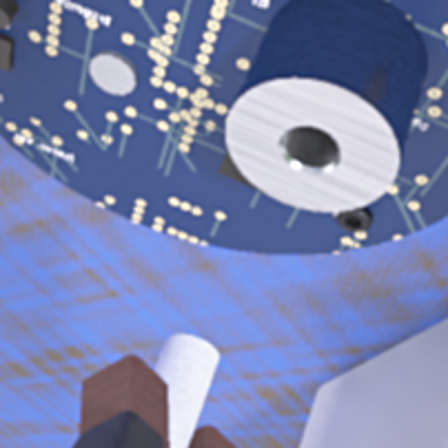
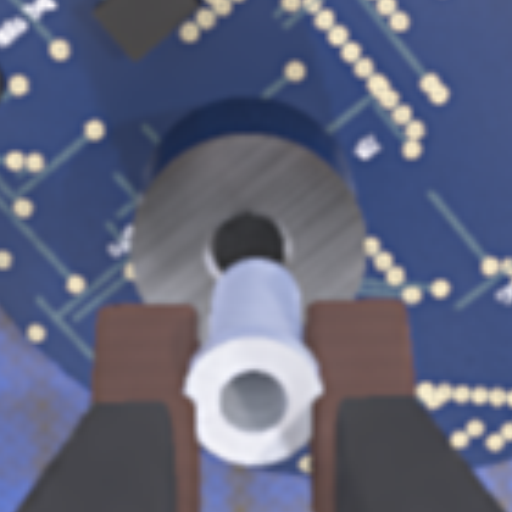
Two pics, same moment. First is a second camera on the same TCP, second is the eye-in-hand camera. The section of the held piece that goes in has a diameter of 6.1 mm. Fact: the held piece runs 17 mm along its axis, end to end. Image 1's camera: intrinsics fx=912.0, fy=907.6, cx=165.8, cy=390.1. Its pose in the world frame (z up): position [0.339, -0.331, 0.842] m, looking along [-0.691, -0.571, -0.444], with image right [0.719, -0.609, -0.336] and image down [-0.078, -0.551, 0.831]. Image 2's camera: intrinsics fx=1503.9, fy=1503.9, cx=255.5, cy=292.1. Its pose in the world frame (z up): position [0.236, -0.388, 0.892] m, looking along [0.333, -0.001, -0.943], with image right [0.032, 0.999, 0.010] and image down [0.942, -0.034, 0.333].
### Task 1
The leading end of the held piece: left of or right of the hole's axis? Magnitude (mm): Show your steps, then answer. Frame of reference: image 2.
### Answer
Tip at (256, 301), hole at (248, 250)
Gap along the axis ≈ 29.7 mm
Pushed straight in, it lands at (252, 188)
Its miss has a component of 5.9 px right
Scale that way ≈ 11.15 px/mm
Offset = 5.9 / 11.15 = 0.5 mm
Answer: right, 0.5 mm

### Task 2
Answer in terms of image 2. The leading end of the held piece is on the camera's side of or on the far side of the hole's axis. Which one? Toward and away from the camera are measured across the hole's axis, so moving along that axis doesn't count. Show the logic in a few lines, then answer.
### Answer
Image 2: tip at (256, 301), hole at (248, 250)
Image 1: tip at (192, 350), hole at (309, 150)
Let g be the gap along the axis, d the offset away from image 2's camera, and s the offset to the right in image 2
s ≈ 0.5 mm
In image 2 it looks 3.5 mm out along the axis: 0.31 g + 0.95 d - 0.01 s = 3.5
In image 1 it looks 24.2 mm out along the axis: 0.73 g - 0.5 d - 0.47 s = 24.2
Solving: g = 29.4 mm, d = -5.9 mm
Answer: camera's side
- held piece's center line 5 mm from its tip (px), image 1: (178, 388)
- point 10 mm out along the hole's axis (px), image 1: (287, 211)
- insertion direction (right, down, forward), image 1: [0.34, -0.83, 0.44]
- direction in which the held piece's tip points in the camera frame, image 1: [0.31, -0.84, 0.44]
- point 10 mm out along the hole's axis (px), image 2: (249, 287)
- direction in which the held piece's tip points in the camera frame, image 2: [0.01, -0.35, 0.94]
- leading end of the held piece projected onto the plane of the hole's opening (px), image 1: (268, 159)
